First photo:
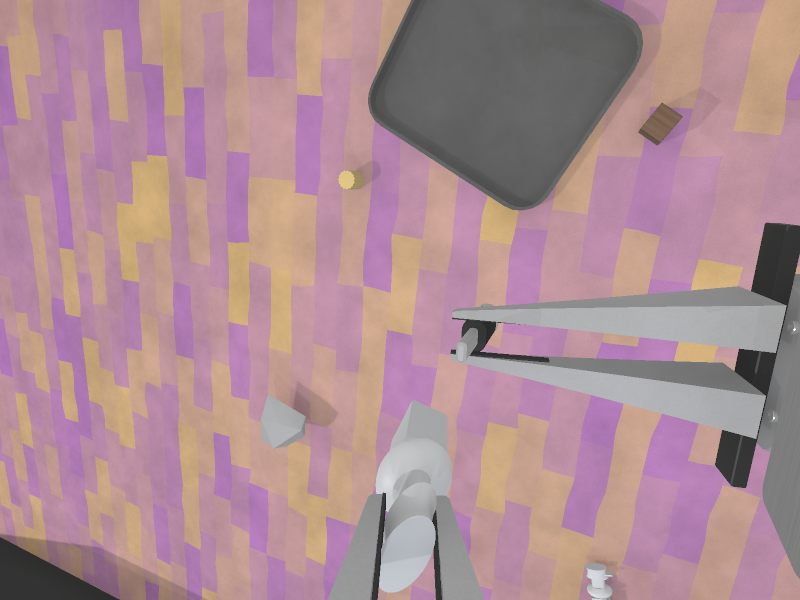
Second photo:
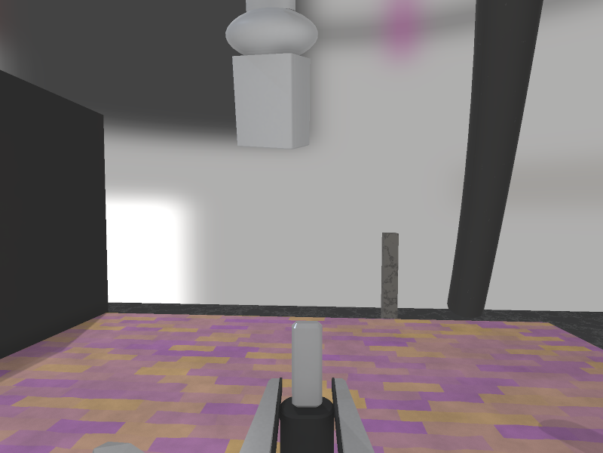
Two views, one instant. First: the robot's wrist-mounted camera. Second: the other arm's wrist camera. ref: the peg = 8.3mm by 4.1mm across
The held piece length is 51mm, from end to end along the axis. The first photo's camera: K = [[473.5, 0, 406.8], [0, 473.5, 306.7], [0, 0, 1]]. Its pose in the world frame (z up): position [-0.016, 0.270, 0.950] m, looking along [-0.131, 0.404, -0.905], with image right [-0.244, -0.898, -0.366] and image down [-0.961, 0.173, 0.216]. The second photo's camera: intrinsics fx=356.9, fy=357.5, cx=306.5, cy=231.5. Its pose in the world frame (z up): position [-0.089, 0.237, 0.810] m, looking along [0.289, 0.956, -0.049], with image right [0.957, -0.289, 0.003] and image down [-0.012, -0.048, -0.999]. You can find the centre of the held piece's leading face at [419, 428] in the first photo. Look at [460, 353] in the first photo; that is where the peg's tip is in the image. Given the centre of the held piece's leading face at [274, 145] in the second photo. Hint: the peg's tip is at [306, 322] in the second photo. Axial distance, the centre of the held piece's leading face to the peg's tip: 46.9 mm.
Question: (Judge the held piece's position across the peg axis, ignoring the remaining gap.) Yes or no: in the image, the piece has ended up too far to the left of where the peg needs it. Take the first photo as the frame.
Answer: Yes

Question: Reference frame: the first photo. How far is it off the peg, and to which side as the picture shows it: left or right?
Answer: 1.2 mm to the left

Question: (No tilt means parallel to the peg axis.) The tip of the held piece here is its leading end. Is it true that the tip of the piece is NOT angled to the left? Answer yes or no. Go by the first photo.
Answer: no

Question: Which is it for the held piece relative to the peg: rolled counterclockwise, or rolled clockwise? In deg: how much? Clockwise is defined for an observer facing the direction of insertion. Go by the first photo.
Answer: clockwise, 23.1°

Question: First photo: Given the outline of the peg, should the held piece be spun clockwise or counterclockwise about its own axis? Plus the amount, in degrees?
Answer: counterclockwise, 23.1°

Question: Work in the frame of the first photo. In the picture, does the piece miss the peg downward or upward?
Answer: It misses downward in the picture.

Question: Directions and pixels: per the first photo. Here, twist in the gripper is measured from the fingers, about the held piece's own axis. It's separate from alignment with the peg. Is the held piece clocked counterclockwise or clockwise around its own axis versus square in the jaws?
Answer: clockwise

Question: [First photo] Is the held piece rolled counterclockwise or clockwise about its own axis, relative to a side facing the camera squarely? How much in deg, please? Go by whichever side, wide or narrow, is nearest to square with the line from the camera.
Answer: clockwise, 19.0°

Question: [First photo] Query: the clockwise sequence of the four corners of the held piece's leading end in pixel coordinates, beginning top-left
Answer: [412, 398], [448, 415], [425, 457], [391, 441]

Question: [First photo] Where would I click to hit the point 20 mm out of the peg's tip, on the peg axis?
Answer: [447, 371]

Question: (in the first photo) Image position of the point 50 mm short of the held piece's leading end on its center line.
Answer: [405, 552]

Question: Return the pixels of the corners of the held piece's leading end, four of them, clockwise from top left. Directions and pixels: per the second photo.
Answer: [236, 146], [259, 142], [310, 145], [291, 149]

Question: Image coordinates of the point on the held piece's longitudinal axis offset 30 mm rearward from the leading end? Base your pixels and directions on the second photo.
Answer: [270, 14]

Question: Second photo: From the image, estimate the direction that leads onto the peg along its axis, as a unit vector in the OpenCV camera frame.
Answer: [0.00, 1.00, 0.08]

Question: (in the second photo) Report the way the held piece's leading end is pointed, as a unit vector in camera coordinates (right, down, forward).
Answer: [0.00, 0.94, 0.34]

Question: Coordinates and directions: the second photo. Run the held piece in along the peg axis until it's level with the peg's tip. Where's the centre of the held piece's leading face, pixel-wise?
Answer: [275, 320]

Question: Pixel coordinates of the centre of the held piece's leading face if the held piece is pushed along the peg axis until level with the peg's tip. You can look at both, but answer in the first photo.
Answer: [457, 373]
